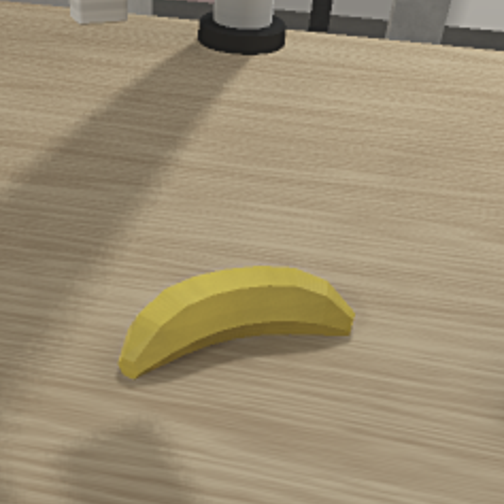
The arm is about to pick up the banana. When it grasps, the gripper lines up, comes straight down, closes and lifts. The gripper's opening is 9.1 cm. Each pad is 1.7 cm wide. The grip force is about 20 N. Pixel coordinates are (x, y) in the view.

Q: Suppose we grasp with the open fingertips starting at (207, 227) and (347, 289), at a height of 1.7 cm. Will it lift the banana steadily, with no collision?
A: No.
